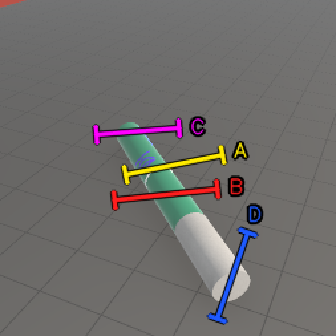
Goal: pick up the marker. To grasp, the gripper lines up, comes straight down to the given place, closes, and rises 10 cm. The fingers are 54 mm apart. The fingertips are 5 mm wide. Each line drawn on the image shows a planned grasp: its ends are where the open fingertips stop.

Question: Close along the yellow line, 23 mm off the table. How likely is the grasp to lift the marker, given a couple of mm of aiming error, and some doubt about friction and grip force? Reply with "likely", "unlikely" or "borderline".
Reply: unlikely
